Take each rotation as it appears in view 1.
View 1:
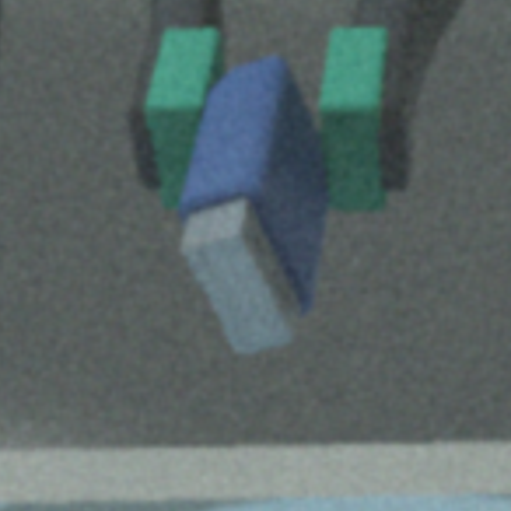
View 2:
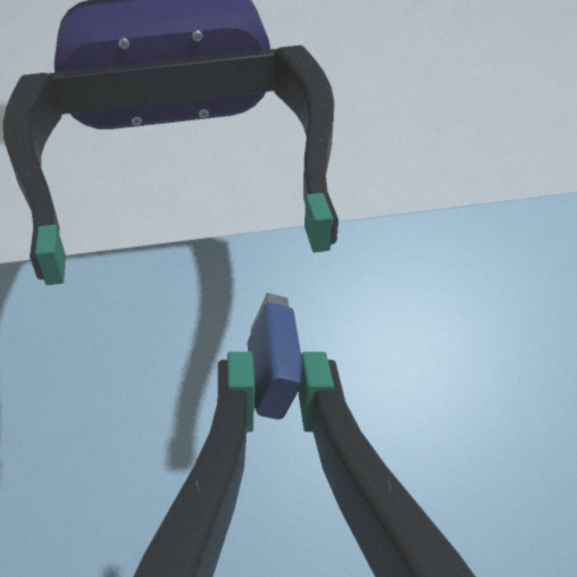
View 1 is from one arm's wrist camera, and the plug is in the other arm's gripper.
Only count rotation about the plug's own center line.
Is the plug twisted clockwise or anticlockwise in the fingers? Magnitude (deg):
18 degrees anticlockwise

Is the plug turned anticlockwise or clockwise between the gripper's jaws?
Anticlockwise
